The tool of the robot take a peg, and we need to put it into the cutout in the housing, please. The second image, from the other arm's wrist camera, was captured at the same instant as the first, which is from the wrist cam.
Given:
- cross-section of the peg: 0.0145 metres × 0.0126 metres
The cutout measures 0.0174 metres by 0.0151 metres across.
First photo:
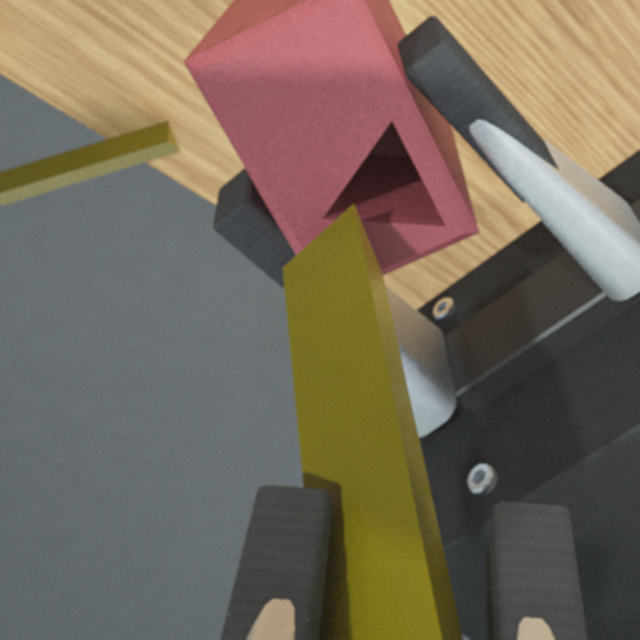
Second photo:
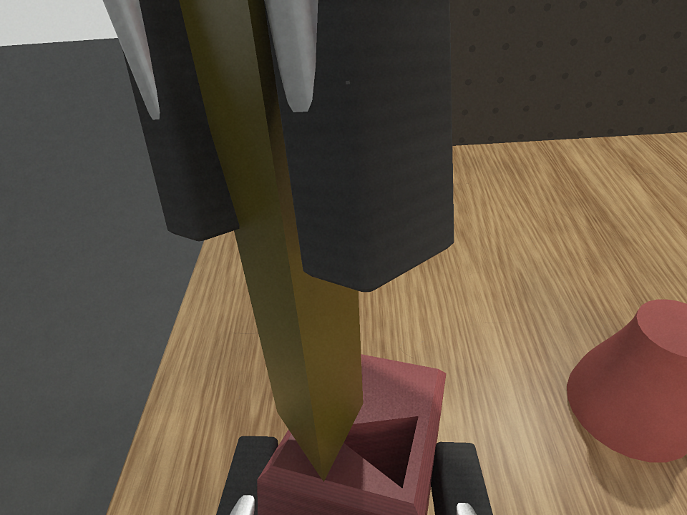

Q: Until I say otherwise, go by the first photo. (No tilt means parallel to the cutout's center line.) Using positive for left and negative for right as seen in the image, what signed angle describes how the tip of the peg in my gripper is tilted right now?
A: 9°
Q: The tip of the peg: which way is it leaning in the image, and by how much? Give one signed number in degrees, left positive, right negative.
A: 9°
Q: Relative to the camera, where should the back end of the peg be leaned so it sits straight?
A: Toward the camera
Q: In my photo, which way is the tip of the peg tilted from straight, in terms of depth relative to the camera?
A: Toward the camera
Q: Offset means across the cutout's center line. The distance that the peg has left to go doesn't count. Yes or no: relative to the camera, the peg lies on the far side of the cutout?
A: Yes
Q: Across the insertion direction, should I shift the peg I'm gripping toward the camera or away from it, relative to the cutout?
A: I should shift it toward the camera.
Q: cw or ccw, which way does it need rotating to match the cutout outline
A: ccw
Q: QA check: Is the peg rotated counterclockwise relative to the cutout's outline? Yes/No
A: No
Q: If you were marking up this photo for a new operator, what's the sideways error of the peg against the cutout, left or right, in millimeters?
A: Left, 6.2 mm
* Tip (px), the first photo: (339,249)
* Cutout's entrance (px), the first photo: (386,189)
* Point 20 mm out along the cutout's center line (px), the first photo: (389,255)
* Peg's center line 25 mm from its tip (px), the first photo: (366,400)
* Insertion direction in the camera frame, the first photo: [-0.02, -0.34, 0.94]
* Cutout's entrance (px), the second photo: (381,441)
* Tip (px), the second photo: (321,430)
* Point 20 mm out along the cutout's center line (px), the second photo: (390,333)
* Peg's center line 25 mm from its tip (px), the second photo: (305,321)
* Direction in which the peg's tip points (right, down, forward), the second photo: [0.05, 0.79, 0.61]
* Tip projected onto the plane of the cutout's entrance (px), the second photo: (320,444)
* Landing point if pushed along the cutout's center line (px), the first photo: (340,240)
